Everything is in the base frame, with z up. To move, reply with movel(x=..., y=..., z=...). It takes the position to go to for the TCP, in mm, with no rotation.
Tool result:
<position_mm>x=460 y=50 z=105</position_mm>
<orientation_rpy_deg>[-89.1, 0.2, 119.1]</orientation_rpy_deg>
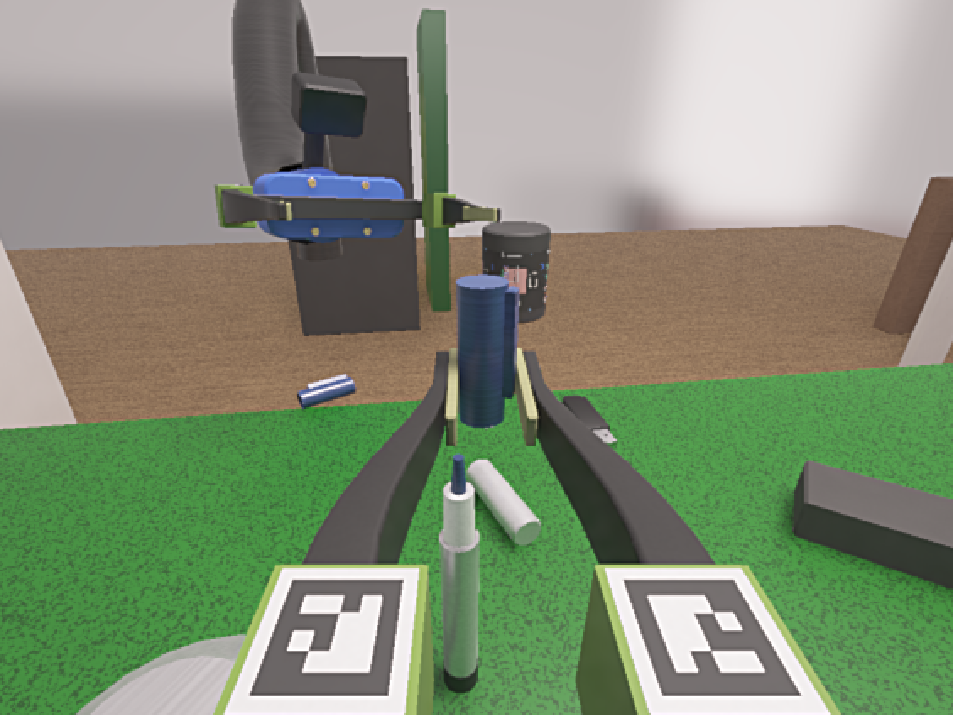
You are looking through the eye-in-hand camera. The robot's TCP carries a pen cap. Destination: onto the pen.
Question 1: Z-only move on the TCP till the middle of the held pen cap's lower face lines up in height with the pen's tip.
movel(x=460, y=50, z=98)
